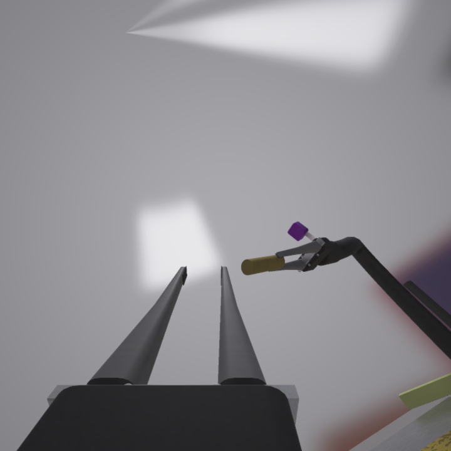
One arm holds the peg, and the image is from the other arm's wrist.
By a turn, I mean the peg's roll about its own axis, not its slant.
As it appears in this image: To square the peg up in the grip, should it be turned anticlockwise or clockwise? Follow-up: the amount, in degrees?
Anticlockwise, 26°
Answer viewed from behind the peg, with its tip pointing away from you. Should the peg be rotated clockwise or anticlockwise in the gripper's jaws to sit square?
Clockwise
